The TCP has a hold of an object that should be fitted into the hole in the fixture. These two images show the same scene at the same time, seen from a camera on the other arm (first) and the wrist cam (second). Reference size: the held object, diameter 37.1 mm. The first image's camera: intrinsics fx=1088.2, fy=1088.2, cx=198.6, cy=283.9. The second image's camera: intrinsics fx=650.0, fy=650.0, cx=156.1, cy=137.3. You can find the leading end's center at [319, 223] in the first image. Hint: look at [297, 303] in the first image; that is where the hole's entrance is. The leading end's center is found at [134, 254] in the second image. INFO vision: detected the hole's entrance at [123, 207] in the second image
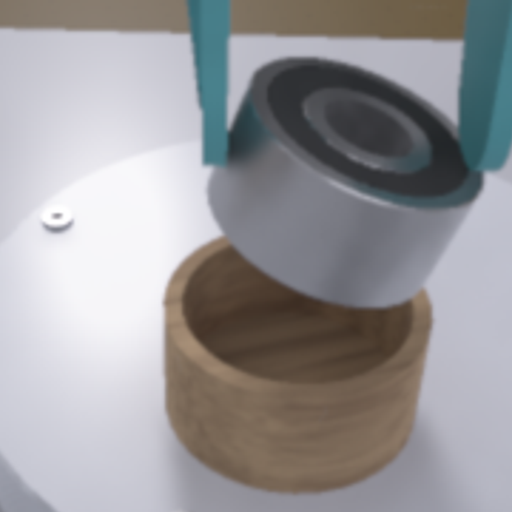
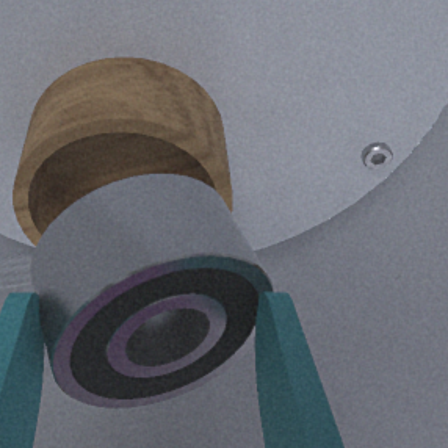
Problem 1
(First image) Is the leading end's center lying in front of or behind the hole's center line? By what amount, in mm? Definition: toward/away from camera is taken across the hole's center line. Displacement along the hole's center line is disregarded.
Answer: 2.5 mm behind

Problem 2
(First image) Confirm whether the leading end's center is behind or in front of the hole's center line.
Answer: Behind
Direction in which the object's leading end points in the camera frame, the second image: [-0.32, -0.59, 0.74]
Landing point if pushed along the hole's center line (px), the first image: [313, 294]

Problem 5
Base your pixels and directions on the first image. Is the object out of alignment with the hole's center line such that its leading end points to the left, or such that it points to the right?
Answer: Left

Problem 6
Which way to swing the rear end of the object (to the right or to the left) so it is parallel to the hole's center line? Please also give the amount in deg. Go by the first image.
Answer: 18 deg left
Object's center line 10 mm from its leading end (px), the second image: [152, 297]
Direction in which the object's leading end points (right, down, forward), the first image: [-0.32, 0.72, 0.61]
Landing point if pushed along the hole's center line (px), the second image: [136, 199]
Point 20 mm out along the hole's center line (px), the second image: [118, 288]
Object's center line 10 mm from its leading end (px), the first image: [345, 172]

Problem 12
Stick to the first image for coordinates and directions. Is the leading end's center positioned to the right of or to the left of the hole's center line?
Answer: Right

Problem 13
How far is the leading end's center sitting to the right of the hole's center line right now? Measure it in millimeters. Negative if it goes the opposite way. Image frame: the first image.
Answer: 2.5
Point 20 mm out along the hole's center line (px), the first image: [305, 200]
